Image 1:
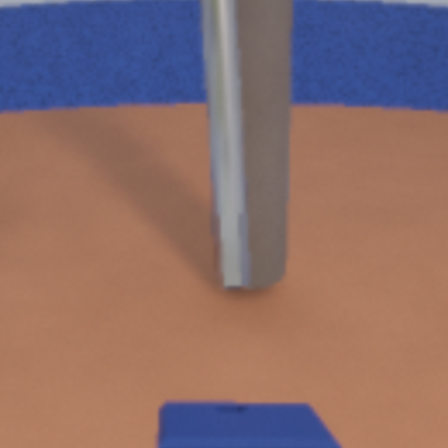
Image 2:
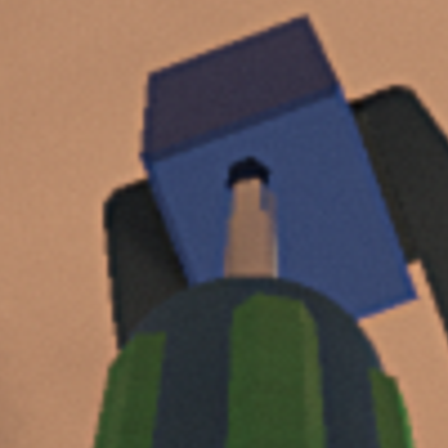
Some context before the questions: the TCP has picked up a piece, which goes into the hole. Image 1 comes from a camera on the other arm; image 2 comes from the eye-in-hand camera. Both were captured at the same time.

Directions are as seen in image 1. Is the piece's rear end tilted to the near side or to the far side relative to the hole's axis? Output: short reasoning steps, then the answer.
If it were straight, the piece would be seen about 86° from end-on
It's seen about 83° from end-on
Its rear end leans 86 - 83 = 3° to the near side, so its leading end points to the far side
Final answer: near side
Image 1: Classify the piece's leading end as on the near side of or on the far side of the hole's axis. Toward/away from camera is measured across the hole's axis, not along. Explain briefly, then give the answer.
Image 1: leading end at x=233, y=286, hole at x=230, y=408
Image 2: leading end at x=251, y=199, hole at x=248, y=178
Let g be the gap along the axis, d the offset away from image 1's camera, and s the offset to the right in image 1
s ≈ 0.2 mm
In image 1 it looks 16.7 mm out along the axis: 0.98 g + 0.19 d = 16.7
In image 2 it looks 2.0 mm out along the axis: 0.22 g - 0.97 d - 0.13 s = 2.0
Solving: g = 16.7 mm, d = 1.7 mm
Final answer: far side
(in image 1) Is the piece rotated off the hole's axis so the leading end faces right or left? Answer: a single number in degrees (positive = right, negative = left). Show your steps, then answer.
Leading end at x=233, y=286
30 mm back along its center line: x=222, y=67
If it were straight, that would be at x=234, y=68
The difference has a component of 12.7 px left
At about 7.64 px/mm, that's 12.7 / 7.64 = 1.7 mm
Its rear end leans asin(1.7 / 30) = 3° that way, so its leading end points right
Final answer: 3
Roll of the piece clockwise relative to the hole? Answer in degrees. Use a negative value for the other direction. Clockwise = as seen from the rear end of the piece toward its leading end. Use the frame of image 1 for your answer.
8
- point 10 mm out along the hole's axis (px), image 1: x=231, y=336
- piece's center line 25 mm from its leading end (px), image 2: x=250, y=287
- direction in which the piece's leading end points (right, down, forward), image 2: [0.10, -0.23, 0.97]
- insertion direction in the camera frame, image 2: [0.07, -0.16, 0.98]
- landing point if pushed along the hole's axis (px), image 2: x=245, y=163
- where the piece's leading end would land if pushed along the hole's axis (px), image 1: x=231, y=406
